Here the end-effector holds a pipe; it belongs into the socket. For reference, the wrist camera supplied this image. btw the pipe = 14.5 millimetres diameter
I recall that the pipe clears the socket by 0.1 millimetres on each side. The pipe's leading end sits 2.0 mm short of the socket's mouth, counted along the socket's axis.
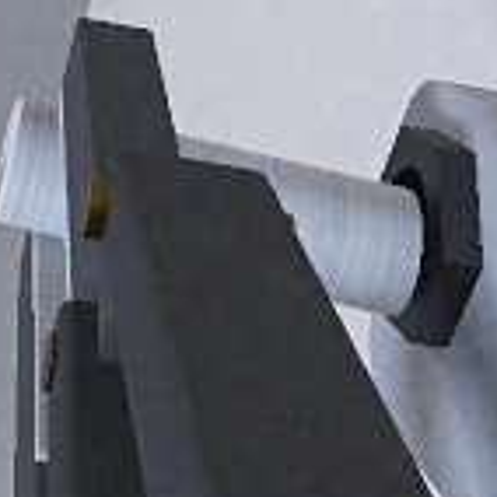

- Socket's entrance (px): (404, 228)
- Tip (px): (397, 251)
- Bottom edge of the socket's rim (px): (399, 292)
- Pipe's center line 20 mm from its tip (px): (232, 211)
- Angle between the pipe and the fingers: 93 degrees
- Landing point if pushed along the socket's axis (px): (414, 254)
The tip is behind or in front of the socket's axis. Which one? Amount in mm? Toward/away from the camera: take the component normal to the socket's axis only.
3.7 mm in front
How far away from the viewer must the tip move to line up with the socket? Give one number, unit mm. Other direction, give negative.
3.7
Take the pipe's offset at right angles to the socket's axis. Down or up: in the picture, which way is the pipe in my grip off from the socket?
down
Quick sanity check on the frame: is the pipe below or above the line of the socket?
Below
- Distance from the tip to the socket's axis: 4.7 mm
